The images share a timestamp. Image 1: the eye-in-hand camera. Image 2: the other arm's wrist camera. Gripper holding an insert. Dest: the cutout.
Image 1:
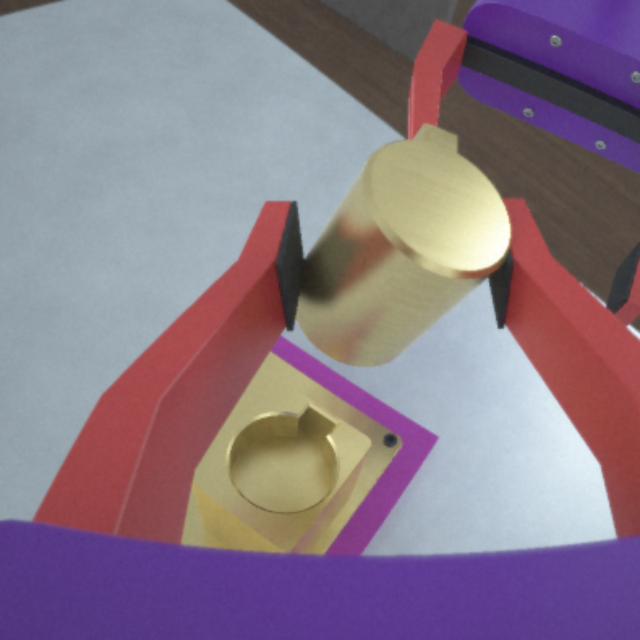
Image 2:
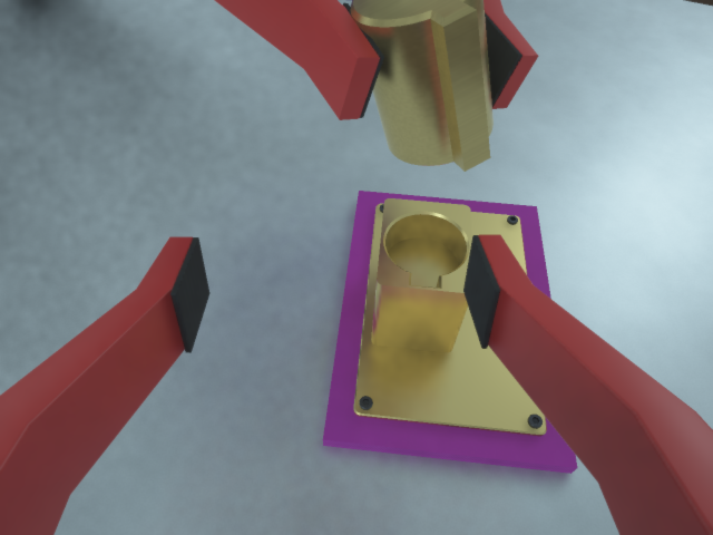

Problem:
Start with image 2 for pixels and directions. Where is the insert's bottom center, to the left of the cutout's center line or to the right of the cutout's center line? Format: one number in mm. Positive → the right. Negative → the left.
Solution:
-3
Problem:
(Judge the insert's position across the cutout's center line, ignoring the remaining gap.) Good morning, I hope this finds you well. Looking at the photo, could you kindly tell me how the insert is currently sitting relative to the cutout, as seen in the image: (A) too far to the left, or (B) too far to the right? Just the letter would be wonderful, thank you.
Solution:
A
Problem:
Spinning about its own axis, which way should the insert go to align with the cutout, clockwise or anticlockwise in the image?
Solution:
It should go clockwise.
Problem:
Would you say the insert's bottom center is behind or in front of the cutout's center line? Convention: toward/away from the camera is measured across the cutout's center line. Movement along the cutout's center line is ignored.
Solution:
in front
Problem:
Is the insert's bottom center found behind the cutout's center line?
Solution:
no
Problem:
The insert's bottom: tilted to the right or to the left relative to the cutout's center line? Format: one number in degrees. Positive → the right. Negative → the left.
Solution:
17
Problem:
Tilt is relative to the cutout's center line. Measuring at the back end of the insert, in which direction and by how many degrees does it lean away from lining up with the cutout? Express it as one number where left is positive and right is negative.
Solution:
+17°
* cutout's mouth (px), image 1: (283, 460)
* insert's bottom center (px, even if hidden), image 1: (353, 307)
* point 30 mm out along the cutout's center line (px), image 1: (287, 419)
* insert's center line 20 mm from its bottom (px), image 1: (387, 267)
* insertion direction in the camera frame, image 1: [-0.23, 0.71, 0.67]
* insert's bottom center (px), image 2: (439, 132)
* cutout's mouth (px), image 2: (426, 242)
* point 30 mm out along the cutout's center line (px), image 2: (436, 194)
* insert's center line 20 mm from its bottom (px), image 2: (429, 76)
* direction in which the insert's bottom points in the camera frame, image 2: [0.27, 0.61, 0.75]
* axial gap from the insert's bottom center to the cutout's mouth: 72 mm
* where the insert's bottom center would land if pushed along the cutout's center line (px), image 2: (413, 270)
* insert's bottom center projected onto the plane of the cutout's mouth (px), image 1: (322, 435)
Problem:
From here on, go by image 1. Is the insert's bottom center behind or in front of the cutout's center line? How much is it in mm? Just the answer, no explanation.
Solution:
behind, 12 mm
